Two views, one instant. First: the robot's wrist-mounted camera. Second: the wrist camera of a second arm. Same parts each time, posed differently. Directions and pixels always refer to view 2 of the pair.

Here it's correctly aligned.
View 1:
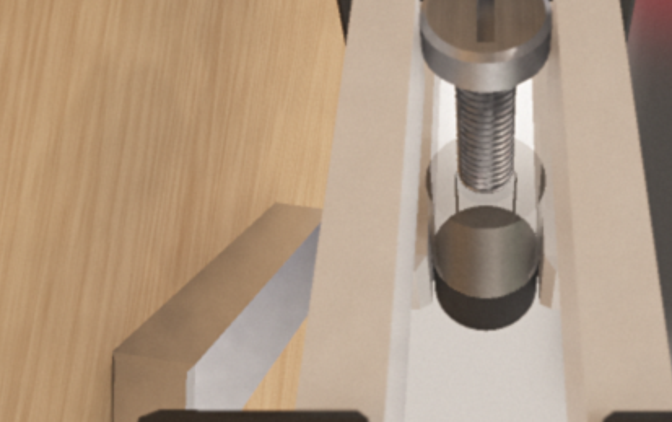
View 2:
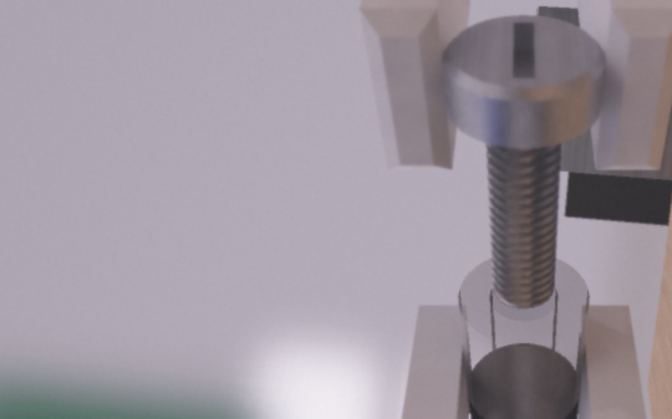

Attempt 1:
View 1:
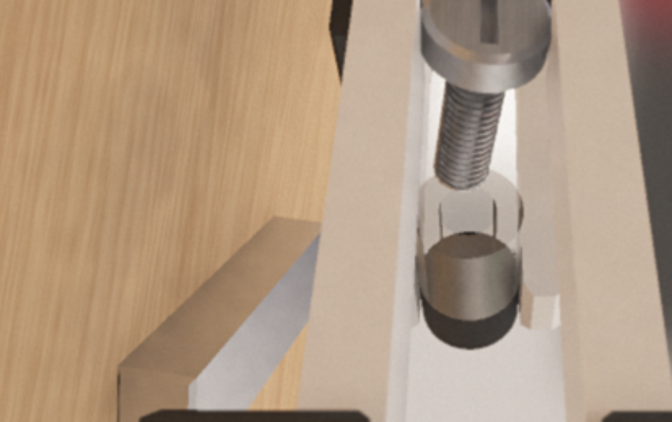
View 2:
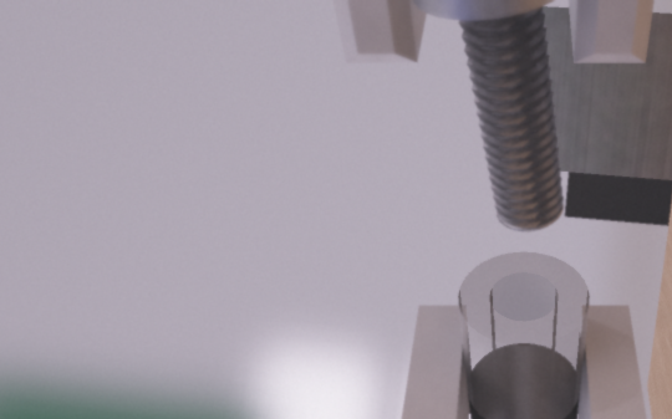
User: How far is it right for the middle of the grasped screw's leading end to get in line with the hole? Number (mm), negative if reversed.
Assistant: -1

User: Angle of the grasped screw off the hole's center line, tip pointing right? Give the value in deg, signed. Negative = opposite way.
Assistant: 7

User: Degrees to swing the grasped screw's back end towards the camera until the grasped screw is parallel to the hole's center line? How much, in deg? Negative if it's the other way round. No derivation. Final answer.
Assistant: 1

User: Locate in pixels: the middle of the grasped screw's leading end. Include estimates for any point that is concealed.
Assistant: [530, 211]

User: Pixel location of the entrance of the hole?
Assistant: [523, 296]

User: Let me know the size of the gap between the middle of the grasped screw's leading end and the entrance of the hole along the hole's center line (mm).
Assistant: 12

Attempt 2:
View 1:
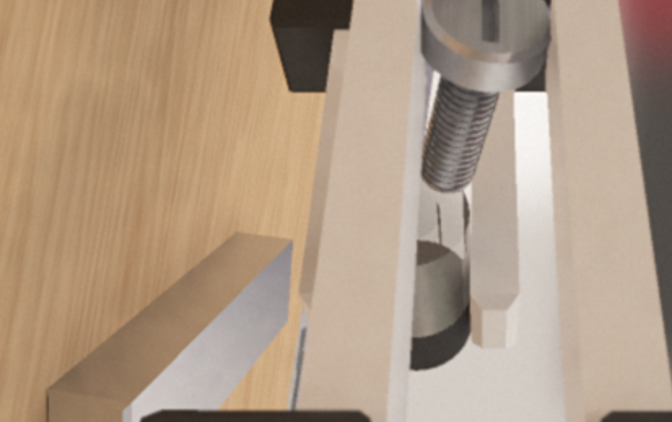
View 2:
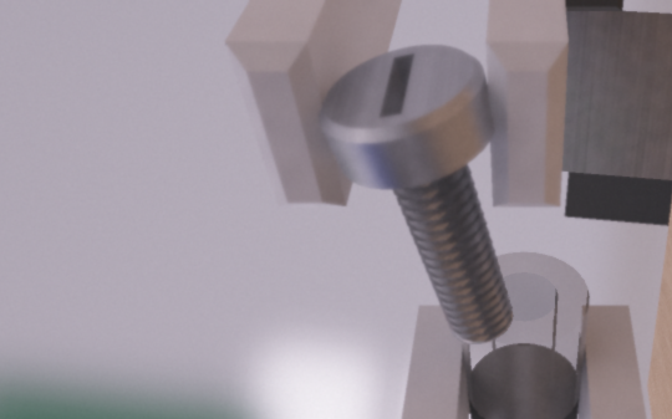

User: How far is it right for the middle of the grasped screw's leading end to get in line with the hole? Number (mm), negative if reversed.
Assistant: 5

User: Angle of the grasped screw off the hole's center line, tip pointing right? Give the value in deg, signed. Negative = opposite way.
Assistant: 11

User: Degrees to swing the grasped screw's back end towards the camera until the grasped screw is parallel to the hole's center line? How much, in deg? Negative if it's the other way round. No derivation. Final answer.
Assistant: 1

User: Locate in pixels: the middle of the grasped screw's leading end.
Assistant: [482, 321]

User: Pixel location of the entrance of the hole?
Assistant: [523, 296]

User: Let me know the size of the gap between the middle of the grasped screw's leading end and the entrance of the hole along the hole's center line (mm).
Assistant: 2

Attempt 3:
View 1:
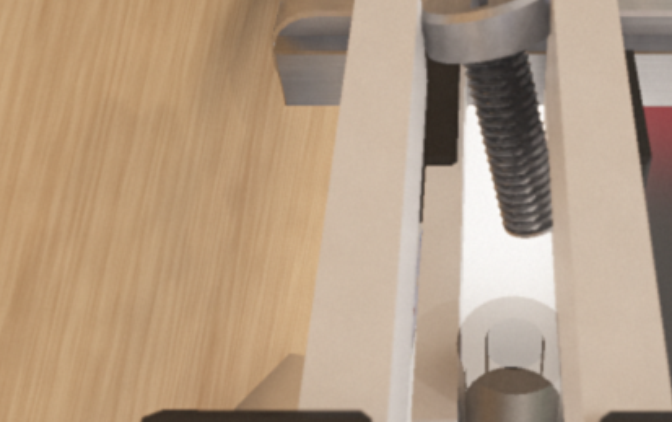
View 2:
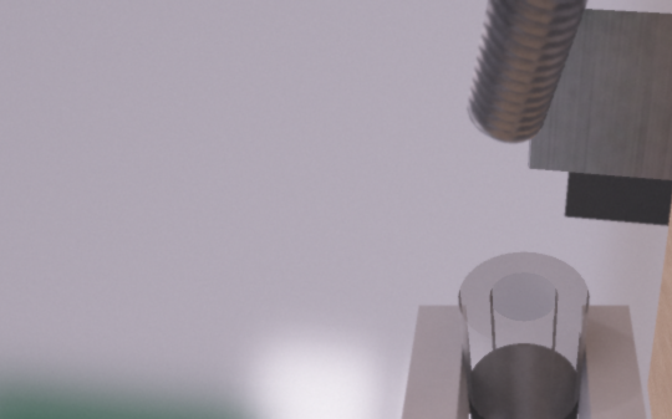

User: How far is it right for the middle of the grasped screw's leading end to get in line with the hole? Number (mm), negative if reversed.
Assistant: 2

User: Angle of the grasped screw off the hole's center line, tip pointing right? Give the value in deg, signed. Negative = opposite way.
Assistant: -12

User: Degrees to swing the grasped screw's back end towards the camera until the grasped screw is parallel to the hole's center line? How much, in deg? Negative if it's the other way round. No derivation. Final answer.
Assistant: -18

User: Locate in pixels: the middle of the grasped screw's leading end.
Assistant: [505, 112]

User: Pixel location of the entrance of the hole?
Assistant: [523, 296]

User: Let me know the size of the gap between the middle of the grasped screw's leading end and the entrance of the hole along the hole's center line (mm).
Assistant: 26

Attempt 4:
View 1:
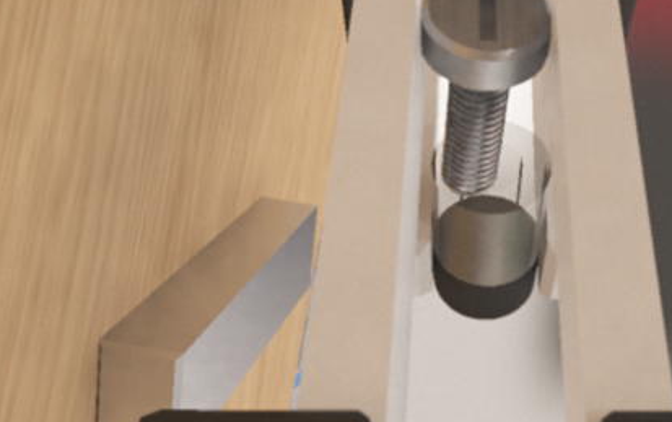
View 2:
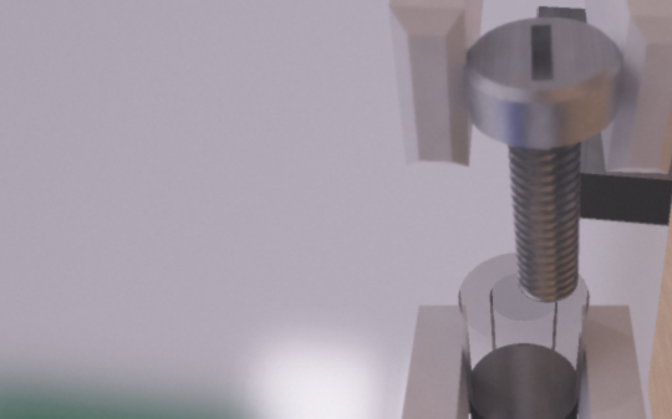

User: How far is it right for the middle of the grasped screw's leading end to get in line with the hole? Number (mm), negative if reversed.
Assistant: -3

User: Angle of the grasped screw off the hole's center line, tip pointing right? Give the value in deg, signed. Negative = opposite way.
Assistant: 3

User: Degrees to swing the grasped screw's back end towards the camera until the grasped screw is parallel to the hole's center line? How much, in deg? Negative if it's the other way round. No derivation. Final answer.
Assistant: -1

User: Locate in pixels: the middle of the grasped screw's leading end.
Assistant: [548, 282]

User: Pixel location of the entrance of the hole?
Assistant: [523, 296]

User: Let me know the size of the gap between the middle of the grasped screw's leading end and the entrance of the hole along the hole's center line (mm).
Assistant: 0
